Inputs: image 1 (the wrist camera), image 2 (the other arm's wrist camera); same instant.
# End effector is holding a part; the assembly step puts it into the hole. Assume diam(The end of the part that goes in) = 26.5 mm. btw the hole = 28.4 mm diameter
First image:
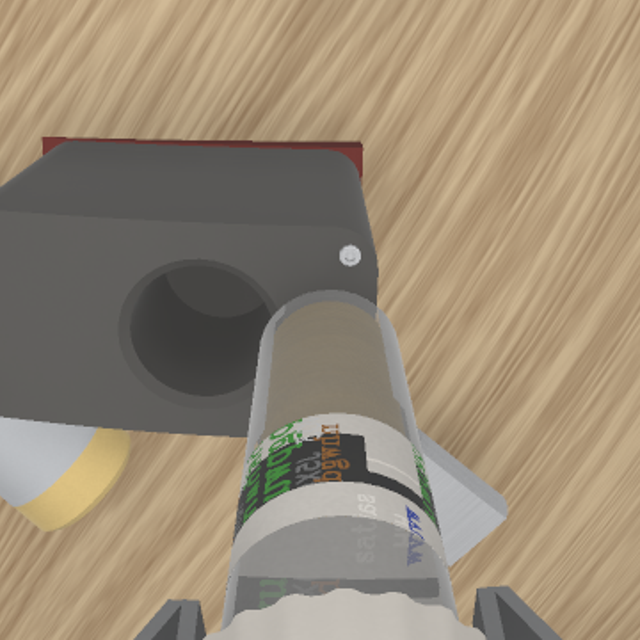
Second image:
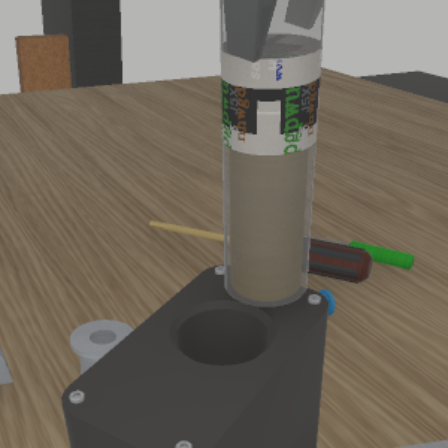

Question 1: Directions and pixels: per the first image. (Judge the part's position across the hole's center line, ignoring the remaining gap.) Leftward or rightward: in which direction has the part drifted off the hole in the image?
Rightward
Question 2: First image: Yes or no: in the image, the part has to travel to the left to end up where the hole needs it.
Yes
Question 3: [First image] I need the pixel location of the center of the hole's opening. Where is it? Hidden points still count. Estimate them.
(200, 336)
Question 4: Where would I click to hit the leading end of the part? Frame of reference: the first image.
(329, 351)
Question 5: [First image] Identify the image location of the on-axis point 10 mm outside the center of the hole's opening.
(193, 357)
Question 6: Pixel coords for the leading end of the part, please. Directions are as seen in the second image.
(265, 286)
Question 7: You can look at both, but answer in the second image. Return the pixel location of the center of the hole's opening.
(222, 330)
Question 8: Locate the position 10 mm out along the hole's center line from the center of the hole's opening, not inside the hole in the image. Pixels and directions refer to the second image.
(221, 303)
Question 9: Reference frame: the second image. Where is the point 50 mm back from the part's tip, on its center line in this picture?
(268, 138)
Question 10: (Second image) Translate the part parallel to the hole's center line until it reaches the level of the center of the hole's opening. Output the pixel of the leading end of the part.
(265, 291)
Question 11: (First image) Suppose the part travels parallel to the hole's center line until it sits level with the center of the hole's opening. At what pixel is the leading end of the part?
(329, 346)
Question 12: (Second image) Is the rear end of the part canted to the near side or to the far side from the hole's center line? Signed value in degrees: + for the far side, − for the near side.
0
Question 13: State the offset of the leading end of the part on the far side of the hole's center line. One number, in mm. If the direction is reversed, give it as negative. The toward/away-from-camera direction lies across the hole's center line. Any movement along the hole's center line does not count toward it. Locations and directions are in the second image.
21.1
